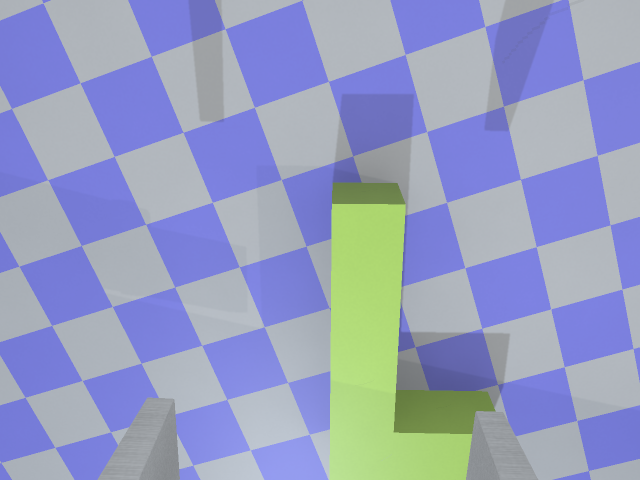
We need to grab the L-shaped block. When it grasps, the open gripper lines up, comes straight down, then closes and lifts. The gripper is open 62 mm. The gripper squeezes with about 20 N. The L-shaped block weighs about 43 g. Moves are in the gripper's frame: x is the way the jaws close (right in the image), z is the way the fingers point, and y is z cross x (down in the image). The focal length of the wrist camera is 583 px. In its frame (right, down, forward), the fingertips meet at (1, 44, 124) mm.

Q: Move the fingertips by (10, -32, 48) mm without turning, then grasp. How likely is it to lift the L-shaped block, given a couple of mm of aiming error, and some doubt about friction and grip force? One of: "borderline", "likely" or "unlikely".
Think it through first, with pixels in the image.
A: Open fingertips: (254, 226) and (483, 234)
Their height above the table: 12 mm
Way in: clear.
The fingers overlap it by 9 mm from their tips.
Width at the pads: 18 mm
Once gripped, the pads press on it head-on.
Weight: about 43 g
Center of mass: (384, 364), 45 mm horizontally from the middle of where it's gripped
The pads can hold that.
Answer: likely
